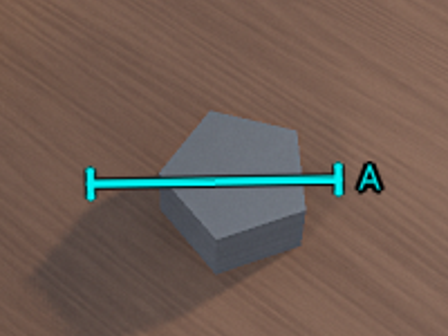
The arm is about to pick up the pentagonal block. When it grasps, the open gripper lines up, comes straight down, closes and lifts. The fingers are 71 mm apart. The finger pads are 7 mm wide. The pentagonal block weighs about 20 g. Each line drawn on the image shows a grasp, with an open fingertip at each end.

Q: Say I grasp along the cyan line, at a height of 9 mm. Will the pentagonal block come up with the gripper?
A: Yes
